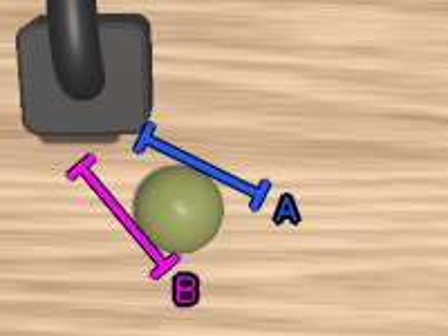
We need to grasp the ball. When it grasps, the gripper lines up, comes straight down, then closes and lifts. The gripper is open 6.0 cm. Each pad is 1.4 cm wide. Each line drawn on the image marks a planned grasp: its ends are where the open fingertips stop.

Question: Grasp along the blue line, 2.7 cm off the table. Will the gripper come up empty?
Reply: Yes.
